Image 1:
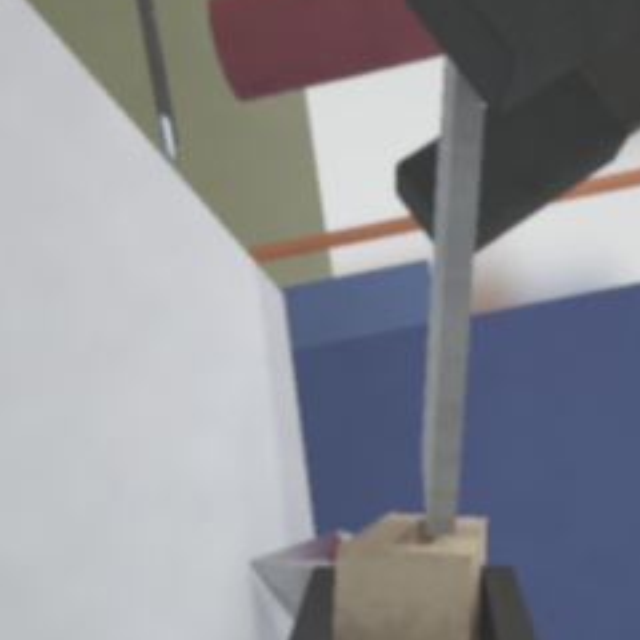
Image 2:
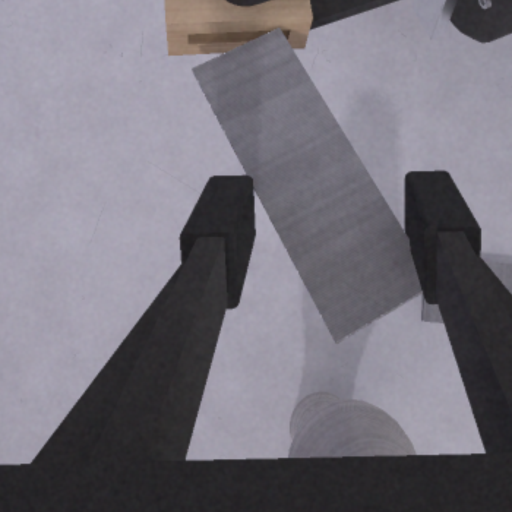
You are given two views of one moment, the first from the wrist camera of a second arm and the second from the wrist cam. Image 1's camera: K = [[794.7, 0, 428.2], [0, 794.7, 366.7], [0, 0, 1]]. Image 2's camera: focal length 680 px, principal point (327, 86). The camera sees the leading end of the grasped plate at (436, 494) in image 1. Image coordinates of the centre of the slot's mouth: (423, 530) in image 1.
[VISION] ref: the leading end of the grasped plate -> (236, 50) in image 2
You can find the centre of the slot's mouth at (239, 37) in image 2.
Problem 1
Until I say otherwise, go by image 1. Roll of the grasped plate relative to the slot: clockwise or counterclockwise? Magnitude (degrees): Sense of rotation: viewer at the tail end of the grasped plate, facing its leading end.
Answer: counterclockwise, 10 degrees

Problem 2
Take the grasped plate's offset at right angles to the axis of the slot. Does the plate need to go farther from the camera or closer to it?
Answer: Closer to the camera, by 1.1 mm.

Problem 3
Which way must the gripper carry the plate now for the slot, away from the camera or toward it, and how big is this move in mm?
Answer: Toward the camera, 1.1 mm.

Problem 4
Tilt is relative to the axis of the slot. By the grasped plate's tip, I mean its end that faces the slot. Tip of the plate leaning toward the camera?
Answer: No

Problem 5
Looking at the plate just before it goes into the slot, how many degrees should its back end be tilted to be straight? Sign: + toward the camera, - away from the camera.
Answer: -20°

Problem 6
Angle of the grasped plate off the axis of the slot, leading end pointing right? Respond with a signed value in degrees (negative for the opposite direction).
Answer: -1
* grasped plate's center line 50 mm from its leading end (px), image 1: (460, 107)
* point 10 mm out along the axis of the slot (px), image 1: (426, 455)
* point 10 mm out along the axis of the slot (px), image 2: (243, 71)
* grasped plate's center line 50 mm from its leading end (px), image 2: (334, 221)
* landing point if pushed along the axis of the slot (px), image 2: (234, 34)
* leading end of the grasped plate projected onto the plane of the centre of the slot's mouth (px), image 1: (435, 529)

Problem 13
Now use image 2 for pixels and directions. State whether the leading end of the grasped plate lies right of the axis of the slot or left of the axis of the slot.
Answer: left
